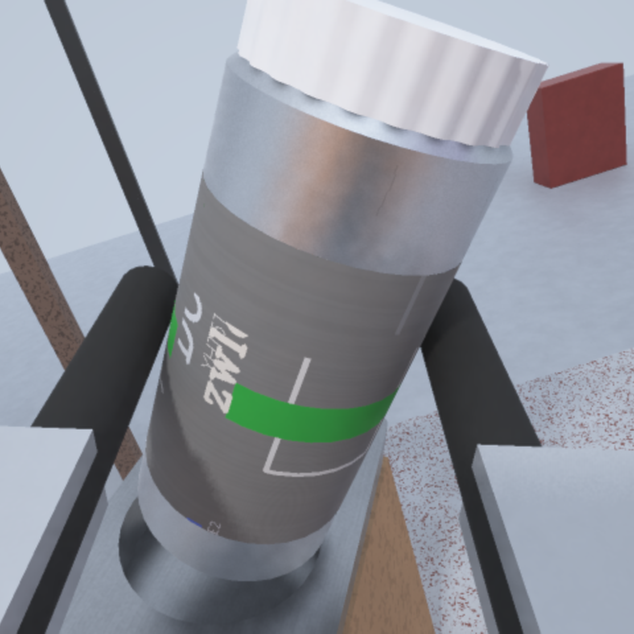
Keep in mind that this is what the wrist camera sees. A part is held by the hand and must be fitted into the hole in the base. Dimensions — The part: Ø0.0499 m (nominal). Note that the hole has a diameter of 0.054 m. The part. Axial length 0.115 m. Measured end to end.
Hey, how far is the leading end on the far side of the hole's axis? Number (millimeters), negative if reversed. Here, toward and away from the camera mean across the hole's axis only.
-0.6
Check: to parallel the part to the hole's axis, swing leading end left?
no
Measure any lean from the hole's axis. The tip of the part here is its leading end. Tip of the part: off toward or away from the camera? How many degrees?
Away, 3°
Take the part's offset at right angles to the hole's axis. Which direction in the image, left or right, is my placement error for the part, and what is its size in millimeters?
Right, 3.8 mm
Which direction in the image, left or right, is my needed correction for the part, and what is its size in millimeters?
Left, 3.8 mm
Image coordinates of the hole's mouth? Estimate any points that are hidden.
(222, 526)
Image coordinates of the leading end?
(235, 494)
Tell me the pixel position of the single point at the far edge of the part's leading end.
(232, 430)
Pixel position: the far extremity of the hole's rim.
(219, 454)
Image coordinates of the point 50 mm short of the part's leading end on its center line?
(288, 342)
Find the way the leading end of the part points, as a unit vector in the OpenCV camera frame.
[-0.28, 0.82, 0.51]
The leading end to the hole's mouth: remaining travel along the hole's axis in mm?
12.3 mm
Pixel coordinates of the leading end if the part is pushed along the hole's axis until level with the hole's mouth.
(236, 526)
